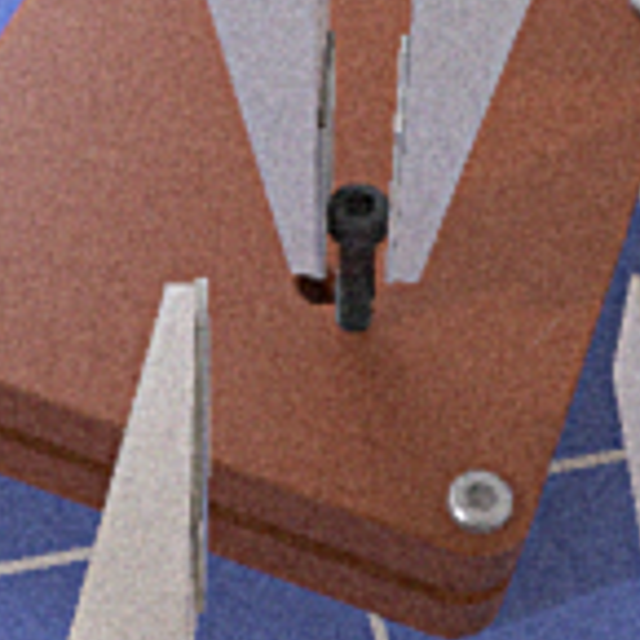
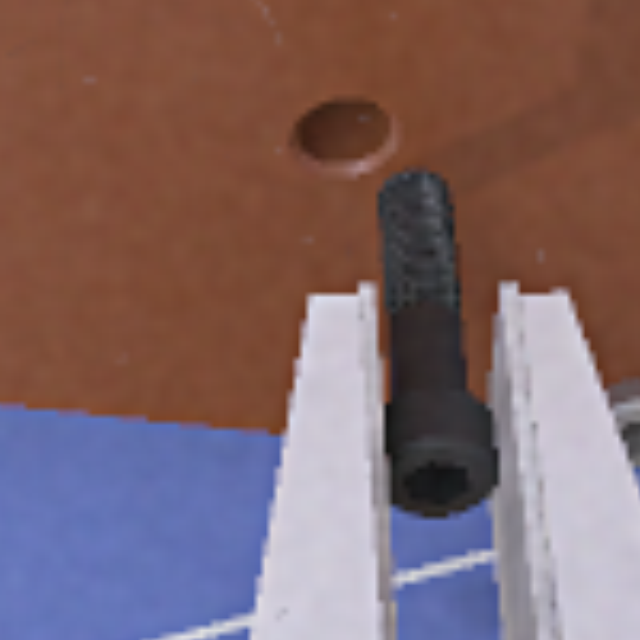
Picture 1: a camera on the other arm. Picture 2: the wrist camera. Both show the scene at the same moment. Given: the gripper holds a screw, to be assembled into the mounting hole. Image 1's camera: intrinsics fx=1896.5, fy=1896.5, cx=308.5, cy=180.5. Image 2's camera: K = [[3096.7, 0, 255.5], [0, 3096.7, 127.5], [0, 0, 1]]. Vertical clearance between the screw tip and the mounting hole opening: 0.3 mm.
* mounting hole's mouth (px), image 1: (321, 283)
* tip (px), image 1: (354, 319)
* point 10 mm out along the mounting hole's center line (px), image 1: (329, 227)
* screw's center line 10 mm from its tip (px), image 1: (356, 262)
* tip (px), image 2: (414, 193)
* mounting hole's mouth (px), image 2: (345, 137)
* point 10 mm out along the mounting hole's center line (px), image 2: (369, 280)
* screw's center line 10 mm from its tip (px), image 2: (425, 335)
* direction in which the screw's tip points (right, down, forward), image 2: [-0.02, -0.71, 0.70]
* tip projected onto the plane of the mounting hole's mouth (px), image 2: (413, 189)
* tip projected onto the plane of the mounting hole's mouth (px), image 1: (353, 320)
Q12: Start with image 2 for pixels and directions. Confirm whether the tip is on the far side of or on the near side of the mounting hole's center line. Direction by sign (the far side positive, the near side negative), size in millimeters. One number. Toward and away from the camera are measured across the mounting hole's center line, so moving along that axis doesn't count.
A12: 4.8
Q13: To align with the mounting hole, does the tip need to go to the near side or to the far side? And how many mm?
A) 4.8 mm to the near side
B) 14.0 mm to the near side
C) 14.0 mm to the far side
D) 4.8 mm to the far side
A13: A
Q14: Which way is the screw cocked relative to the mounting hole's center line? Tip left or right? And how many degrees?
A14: 4 deg right
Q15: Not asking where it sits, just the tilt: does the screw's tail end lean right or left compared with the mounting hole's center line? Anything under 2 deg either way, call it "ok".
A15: left
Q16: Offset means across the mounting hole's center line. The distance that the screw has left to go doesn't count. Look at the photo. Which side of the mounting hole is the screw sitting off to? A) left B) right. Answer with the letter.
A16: B
